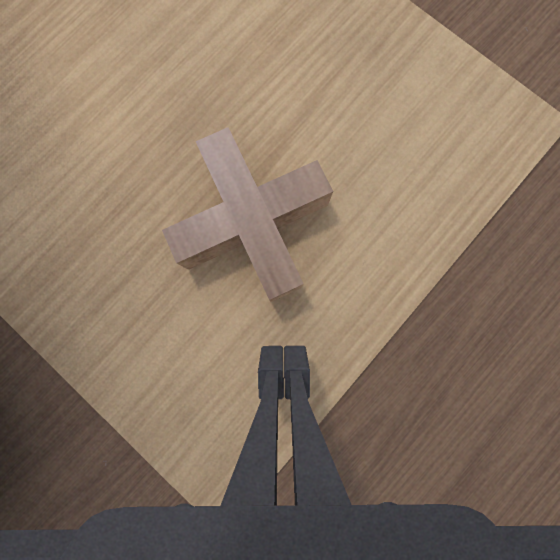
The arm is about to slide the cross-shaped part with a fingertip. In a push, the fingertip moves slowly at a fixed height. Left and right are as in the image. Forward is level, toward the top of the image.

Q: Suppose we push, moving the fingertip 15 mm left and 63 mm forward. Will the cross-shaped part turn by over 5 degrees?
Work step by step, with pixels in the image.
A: The push goes from (283, 359) to (250, 219).
In the image, it goes mostly up.
The center of mass is at (250, 217).
The push's line passes through the center of mass.
Pushing up, through the center of mass, slides it with almost no turn.
Answer: No
